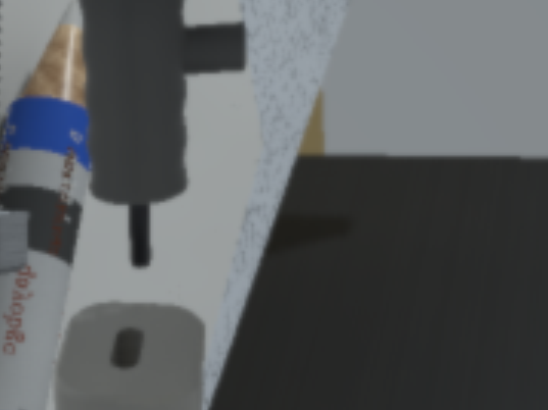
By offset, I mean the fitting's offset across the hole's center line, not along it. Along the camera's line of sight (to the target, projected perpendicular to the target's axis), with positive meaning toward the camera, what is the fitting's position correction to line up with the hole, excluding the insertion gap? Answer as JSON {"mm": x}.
{"mm": 2.1}

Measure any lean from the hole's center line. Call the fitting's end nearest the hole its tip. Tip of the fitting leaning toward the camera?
Yes

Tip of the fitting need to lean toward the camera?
No

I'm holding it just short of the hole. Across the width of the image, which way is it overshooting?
To the right.

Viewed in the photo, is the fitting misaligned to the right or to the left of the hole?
Right
